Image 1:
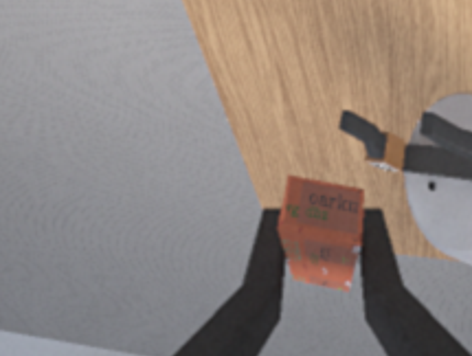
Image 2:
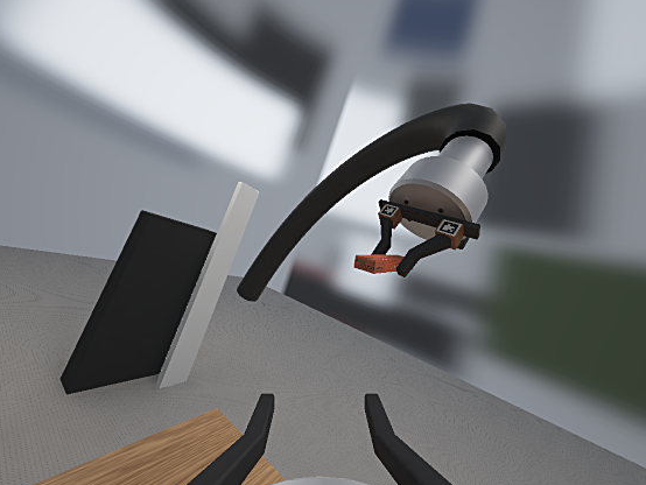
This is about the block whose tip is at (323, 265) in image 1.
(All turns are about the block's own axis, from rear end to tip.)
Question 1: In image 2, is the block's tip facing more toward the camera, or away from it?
toward
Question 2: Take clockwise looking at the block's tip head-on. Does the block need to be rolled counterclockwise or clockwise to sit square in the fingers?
clockwise
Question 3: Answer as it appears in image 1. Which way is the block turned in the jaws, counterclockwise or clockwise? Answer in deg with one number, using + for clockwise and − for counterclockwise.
9
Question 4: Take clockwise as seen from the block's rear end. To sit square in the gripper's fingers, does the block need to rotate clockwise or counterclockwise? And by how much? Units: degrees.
counterclockwise, 9°
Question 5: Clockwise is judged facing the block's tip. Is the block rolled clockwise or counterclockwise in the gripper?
counterclockwise
